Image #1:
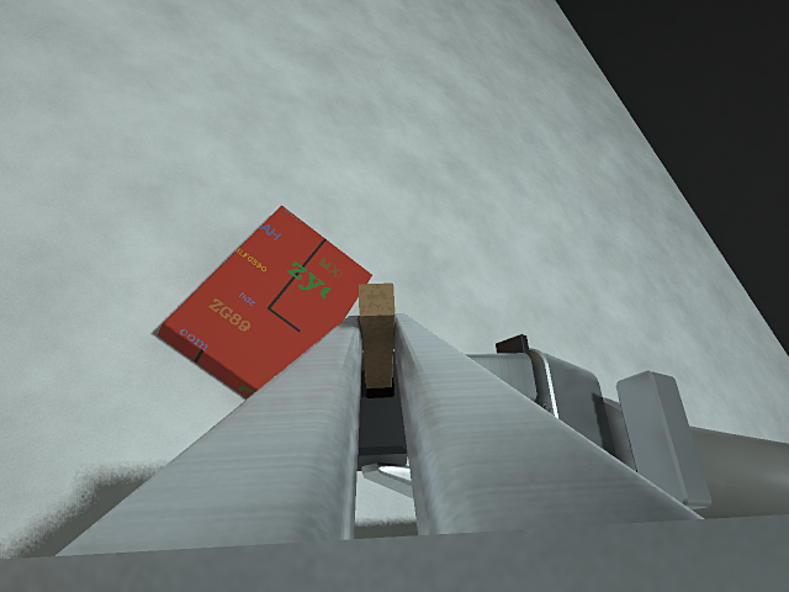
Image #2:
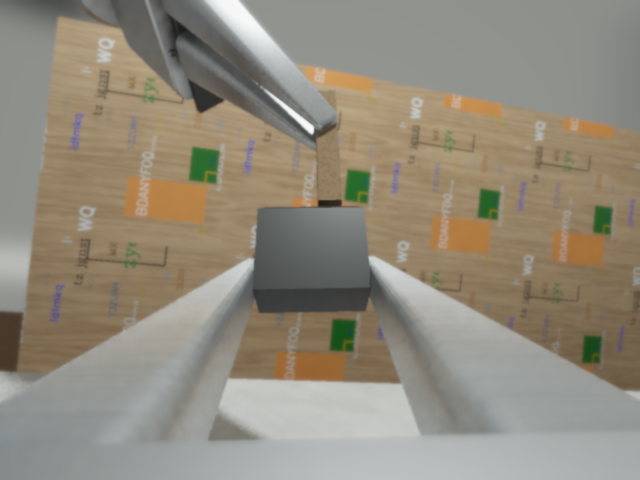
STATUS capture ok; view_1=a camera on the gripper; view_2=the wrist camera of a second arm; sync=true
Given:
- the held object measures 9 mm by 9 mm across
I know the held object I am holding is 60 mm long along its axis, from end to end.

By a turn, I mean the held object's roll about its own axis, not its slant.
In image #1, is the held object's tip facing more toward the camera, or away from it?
away
